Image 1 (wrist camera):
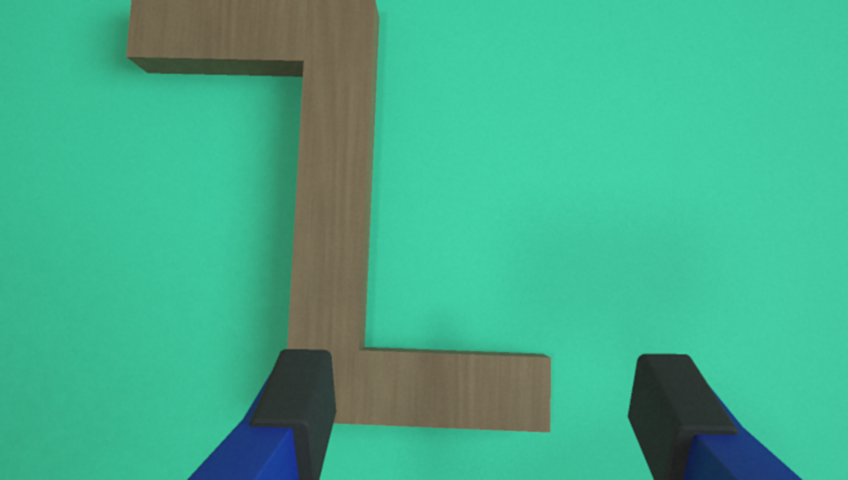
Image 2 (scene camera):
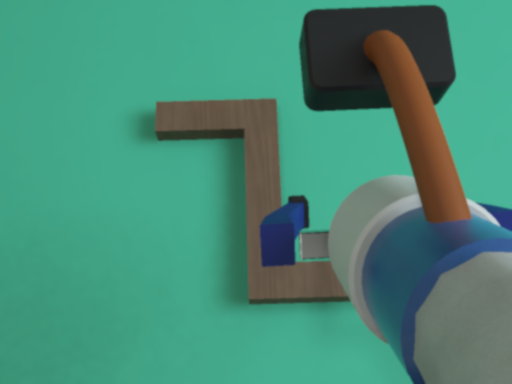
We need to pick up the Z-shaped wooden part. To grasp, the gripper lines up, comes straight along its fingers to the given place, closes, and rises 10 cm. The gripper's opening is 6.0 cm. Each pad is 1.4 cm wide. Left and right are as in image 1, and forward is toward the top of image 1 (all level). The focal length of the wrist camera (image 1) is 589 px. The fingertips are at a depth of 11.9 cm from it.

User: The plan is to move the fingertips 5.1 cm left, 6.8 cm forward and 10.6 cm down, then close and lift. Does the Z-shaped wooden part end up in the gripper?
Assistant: Yes
